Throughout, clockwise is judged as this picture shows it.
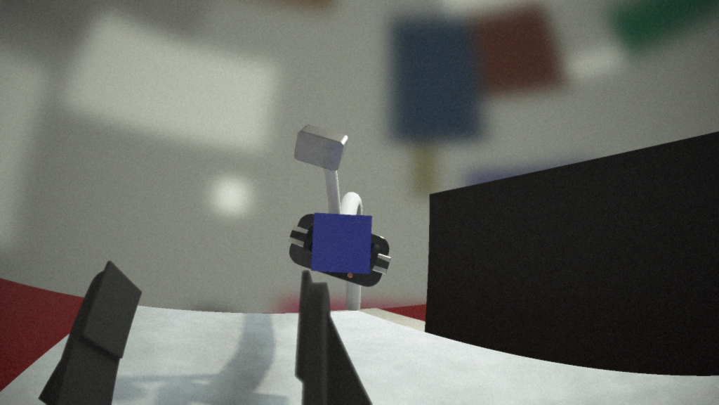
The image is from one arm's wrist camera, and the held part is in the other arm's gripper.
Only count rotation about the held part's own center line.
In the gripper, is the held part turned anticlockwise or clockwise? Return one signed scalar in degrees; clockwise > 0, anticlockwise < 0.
-15.4
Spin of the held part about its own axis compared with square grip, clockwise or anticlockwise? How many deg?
15.4° anticlockwise
